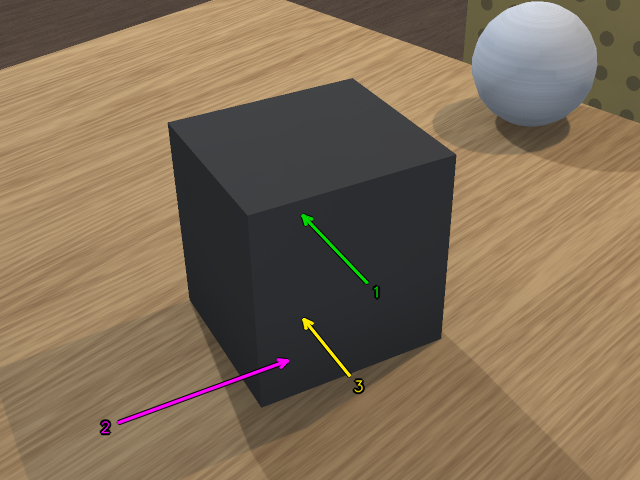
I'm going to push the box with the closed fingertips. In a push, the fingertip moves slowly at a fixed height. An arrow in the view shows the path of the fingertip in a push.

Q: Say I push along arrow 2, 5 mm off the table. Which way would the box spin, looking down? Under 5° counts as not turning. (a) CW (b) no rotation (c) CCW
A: c

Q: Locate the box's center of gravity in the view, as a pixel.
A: [309, 234]
